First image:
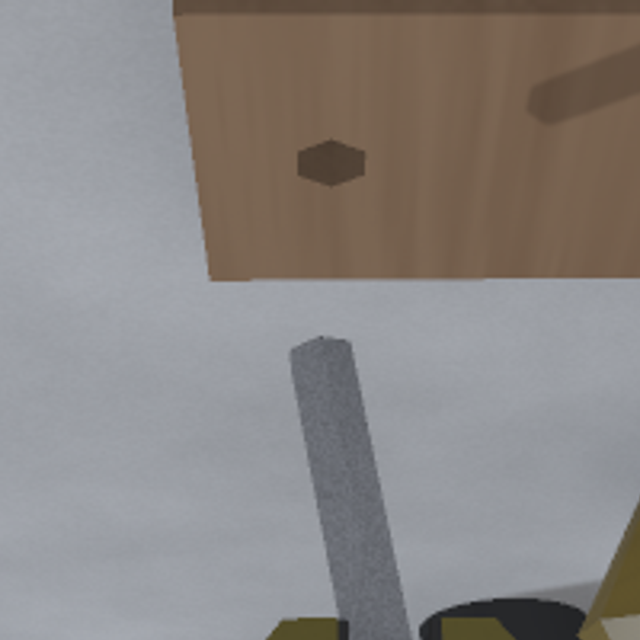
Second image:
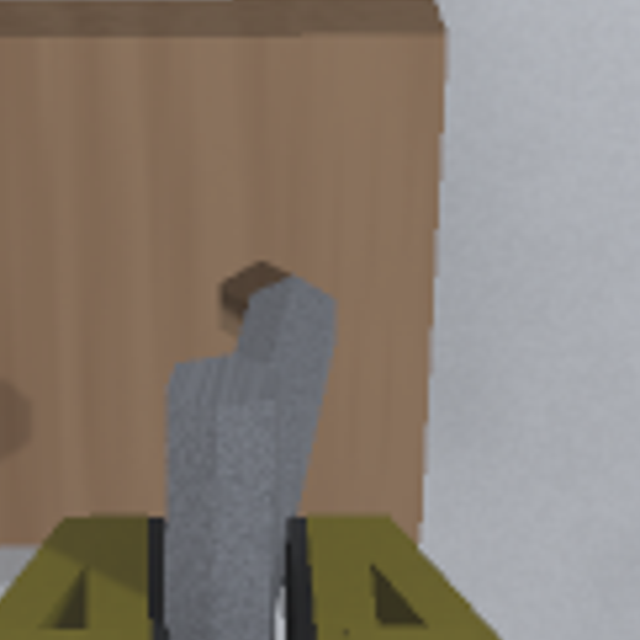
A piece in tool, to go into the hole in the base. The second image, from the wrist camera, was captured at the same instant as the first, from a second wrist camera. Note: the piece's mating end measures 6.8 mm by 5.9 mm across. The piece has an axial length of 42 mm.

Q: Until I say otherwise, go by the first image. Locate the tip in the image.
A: (319, 351)
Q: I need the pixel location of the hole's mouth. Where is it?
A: (331, 163)
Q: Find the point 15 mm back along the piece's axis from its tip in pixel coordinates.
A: (347, 492)
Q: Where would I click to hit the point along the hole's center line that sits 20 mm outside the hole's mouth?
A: (333, 349)
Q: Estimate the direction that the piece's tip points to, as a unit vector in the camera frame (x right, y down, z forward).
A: [-0.18, -0.94, 0.30]
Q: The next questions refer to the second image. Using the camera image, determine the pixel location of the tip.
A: (293, 317)
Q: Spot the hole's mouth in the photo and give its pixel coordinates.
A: (261, 305)
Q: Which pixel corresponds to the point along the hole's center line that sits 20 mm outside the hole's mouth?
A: (275, 424)
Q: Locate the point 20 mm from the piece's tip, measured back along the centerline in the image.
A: (259, 449)
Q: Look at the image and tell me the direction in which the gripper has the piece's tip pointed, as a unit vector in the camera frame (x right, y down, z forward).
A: [0.14, -0.50, 0.85]
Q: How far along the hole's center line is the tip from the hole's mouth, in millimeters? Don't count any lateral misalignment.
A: 16.6 mm
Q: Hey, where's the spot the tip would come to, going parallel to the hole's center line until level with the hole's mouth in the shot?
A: (280, 225)
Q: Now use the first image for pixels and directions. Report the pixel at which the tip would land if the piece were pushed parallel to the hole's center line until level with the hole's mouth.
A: (318, 202)
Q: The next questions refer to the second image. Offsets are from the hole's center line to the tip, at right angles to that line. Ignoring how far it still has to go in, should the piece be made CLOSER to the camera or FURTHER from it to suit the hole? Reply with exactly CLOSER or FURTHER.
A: FURTHER
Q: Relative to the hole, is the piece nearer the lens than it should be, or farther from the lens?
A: Nearer
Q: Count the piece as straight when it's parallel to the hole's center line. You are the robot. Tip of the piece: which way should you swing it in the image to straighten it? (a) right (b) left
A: b
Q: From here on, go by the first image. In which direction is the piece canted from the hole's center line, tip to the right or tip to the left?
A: Left
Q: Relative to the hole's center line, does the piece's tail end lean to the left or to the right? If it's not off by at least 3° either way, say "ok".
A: Right
